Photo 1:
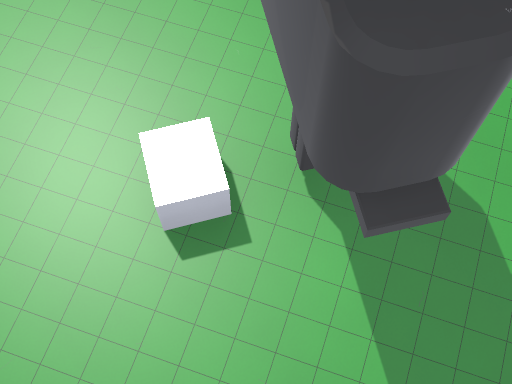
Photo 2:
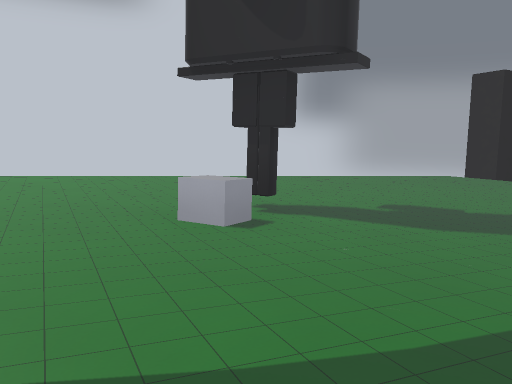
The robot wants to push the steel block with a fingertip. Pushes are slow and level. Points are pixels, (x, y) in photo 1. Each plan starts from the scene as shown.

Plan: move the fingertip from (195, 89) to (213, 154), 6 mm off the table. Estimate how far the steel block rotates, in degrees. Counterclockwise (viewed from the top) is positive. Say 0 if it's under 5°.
-25

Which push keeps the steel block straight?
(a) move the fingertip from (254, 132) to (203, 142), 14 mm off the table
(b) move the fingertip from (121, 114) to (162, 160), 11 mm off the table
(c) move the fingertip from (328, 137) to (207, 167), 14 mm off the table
(c)

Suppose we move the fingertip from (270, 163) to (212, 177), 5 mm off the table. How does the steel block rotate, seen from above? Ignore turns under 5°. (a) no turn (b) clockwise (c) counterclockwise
a

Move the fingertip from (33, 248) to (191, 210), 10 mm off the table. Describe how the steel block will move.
It slides, and turns counterclockwise by about 35° (seen from above).

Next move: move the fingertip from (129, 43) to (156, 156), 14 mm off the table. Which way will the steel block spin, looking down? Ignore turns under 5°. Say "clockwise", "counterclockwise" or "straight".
counterclockwise

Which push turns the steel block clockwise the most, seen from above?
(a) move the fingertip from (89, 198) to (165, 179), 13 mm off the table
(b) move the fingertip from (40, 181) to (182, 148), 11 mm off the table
(b)

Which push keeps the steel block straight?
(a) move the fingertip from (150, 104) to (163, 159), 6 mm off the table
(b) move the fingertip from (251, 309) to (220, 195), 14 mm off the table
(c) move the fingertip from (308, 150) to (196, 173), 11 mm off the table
(c)
